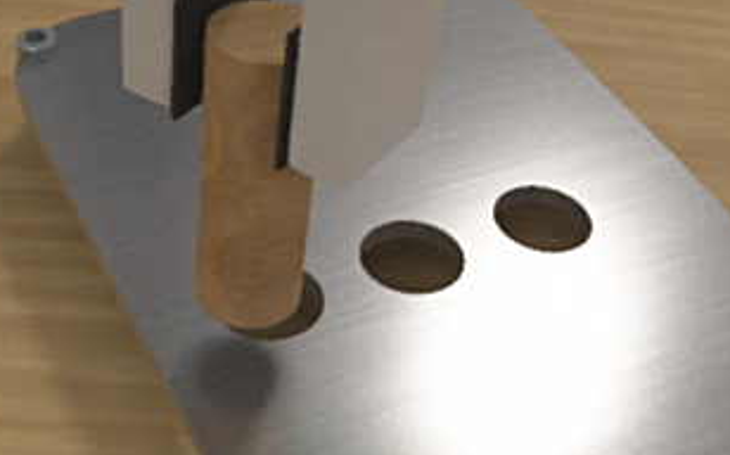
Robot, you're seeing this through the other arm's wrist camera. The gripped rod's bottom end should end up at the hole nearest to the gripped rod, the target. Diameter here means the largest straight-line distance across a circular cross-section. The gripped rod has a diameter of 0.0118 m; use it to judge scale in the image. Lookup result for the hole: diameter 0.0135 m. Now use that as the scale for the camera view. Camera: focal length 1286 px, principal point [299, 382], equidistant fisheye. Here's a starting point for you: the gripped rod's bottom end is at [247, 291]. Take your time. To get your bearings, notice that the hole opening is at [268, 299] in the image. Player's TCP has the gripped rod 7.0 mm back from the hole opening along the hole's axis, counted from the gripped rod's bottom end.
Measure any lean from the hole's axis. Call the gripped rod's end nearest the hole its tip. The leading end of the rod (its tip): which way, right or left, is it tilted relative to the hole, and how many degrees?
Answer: Left, 2°
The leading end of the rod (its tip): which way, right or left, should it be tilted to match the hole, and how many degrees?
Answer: Right, 2°
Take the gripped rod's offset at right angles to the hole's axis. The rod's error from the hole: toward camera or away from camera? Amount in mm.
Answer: Toward camera, 5.8 mm.
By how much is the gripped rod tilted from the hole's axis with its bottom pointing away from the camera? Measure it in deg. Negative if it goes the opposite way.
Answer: -2
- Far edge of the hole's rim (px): [269, 260]
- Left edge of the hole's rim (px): [211, 296]
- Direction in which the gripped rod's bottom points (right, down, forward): [-0.08, 0.68, 0.73]
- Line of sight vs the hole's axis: 45°
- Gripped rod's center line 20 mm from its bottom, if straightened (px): [252, 151]
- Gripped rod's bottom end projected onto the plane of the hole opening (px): [246, 333]
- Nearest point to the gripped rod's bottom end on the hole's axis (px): [270, 256]
